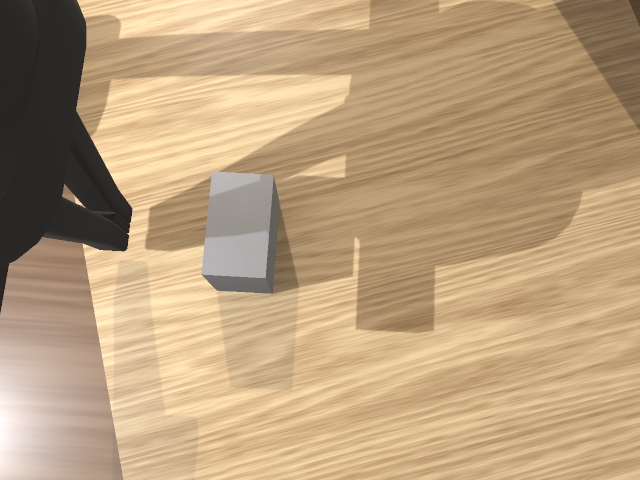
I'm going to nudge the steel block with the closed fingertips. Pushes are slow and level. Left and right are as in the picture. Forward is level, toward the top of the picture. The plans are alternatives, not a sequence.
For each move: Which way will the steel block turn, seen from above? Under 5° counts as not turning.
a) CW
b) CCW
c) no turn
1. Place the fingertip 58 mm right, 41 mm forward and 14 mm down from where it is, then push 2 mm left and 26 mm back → c
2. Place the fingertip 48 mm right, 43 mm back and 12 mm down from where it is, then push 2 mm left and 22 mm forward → a
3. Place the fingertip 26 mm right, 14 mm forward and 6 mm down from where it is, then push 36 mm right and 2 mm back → a
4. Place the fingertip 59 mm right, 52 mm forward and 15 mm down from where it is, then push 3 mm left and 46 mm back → c
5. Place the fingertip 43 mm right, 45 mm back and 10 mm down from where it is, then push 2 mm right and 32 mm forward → a
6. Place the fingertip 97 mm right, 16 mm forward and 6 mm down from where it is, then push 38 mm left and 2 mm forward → b
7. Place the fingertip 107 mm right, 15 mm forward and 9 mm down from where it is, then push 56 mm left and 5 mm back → b
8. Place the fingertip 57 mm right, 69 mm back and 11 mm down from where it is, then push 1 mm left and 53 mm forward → c
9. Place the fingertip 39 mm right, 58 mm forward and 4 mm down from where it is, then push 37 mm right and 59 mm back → a
